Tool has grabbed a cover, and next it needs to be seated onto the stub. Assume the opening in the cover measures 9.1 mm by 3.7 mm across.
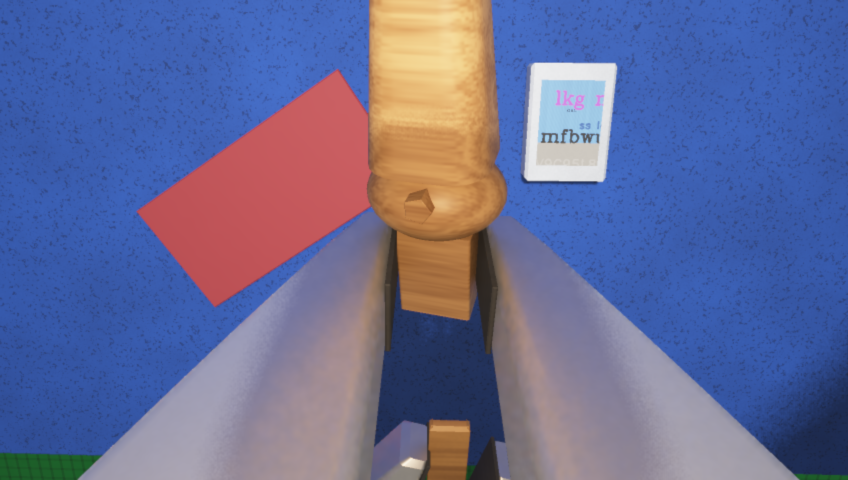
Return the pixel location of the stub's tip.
[449, 423]

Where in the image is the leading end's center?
[439, 302]

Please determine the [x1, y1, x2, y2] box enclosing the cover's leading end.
[400, 284, 477, 321]

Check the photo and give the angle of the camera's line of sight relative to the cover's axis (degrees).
47°

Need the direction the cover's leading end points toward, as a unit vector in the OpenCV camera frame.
[0.04, 0.80, 0.59]

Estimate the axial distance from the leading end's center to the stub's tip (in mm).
28 mm

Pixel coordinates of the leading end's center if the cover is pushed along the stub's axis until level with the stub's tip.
[434, 408]

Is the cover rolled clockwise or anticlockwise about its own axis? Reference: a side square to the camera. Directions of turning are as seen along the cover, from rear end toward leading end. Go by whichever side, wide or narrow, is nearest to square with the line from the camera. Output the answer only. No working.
clockwise

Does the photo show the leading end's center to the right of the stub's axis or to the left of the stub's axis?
left

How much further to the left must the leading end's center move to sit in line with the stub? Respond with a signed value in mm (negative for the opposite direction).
-3

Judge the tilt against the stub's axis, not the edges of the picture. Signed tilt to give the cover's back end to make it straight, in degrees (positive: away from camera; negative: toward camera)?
+8°

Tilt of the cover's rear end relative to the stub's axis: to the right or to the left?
left

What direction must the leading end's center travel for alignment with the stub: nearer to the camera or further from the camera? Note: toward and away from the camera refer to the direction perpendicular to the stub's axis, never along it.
nearer

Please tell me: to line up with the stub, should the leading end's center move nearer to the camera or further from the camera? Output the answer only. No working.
nearer

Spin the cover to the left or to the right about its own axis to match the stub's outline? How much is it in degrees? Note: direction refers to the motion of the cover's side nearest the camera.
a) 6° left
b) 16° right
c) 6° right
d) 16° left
b

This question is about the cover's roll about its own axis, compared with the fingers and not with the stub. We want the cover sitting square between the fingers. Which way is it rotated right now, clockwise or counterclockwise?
Right now it's rotated clockwise, by 15°.

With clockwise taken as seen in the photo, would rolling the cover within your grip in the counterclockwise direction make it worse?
No

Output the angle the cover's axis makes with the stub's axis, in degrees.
9°
